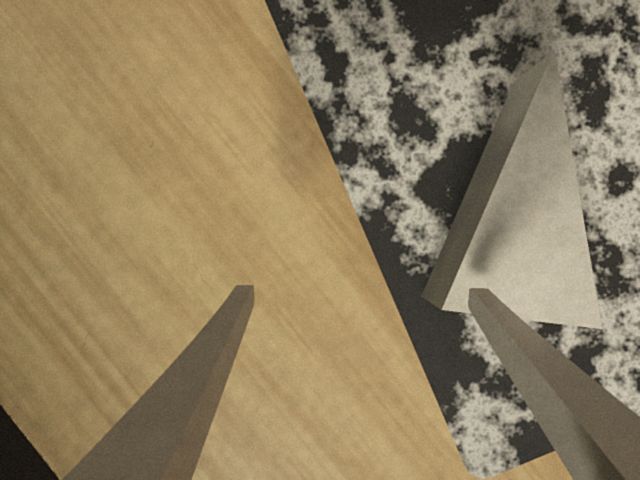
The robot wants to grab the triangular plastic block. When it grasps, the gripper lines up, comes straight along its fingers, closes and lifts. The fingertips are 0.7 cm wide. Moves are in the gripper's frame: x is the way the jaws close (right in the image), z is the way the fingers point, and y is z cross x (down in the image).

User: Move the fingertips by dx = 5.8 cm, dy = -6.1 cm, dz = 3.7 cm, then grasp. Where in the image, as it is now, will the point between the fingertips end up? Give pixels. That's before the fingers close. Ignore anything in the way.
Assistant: (518, 101)

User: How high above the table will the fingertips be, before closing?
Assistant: 3.1 cm

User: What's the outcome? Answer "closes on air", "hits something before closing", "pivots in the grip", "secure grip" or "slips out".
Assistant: secure grip

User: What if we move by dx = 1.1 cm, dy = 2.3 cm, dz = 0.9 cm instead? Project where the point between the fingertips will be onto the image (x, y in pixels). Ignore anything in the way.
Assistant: (388, 345)

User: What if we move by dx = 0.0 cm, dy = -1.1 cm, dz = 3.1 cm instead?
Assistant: (357, 239)
